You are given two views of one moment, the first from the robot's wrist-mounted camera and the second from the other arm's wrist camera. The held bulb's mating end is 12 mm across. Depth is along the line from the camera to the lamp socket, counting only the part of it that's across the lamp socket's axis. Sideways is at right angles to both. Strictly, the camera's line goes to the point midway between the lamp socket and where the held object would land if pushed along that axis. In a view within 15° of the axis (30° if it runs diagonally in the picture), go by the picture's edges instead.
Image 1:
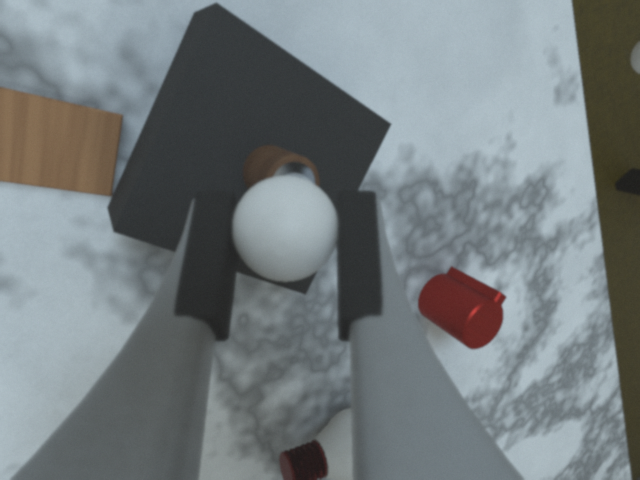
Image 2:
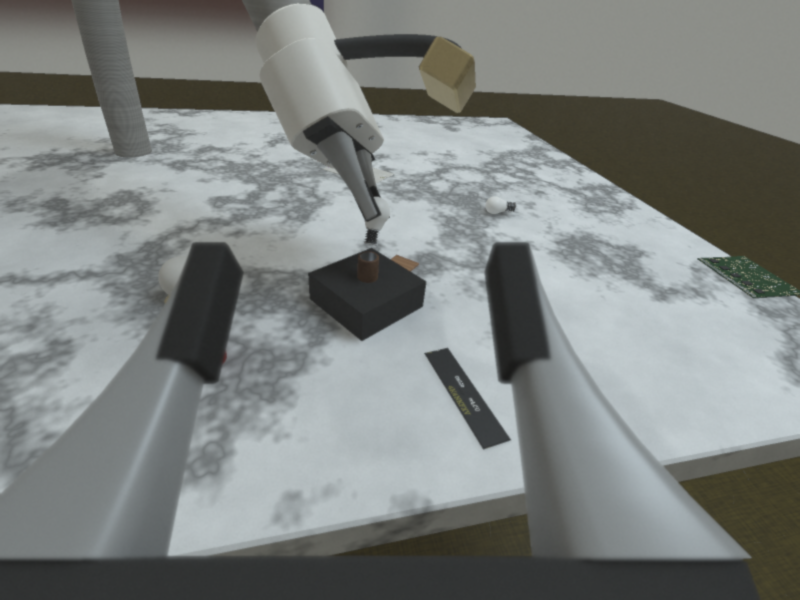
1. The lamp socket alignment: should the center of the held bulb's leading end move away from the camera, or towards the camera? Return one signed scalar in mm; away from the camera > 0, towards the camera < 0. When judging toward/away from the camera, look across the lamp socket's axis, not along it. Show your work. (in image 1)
Image 1: leading end at [294, 195], lamp socket at [293, 185]
Image 2: leading end at [370, 244], lamp socket at [368, 256]
Let g be the gap along the axis, d the offset away from image 1's camera, and s the offset downward in image 1
s ≈ 2.2 mm
In image 1 it looks 1.4 mm out along the axis: 0.46 g + 0.89 d - 0.02 s = 1.4
In image 2 it looks 9.5 mm out along the axis: 0.86 g - 0.33 d + 0.4 s = 9.5
Solving: g = 8.9 mm, d = -3.0 mm
Answer: 3.0
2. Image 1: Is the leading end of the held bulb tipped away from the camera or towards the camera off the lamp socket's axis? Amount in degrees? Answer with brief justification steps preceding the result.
Leading end at [294, 195]
30 mm back along its center line: [283, 237]
If it were straight, that would be at [356, 230]
The difference has a component of 50.4 px towards the camera
At about 4.27 px/mm, that's 50.4 / 4.27 = 11.8 mm
Its rear end leans asin(11.8 / 30) = 23° that way, so its leading end points away from the camera
Answer: 23° away
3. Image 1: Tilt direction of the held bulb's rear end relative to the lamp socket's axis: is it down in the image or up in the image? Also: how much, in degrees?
15° down
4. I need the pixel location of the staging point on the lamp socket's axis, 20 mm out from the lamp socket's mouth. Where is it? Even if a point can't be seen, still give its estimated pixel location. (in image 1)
[327, 203]
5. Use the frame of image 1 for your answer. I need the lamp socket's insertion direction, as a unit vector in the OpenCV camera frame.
[-0.47, -0.32, 0.82]
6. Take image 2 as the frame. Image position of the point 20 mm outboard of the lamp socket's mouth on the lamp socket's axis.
[369, 233]
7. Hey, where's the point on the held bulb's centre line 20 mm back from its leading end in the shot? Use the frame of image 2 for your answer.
[375, 218]
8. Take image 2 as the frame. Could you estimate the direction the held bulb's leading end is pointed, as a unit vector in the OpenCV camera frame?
[-0.19, 0.97, 0.14]
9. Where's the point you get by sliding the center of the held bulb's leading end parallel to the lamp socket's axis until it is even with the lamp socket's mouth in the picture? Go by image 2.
[369, 254]
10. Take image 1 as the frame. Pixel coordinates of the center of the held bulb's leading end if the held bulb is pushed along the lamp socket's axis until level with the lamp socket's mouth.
[281, 187]
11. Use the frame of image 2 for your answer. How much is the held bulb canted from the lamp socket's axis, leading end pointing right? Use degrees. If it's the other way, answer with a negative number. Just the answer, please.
-8
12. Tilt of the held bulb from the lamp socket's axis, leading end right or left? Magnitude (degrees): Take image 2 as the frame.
8° left
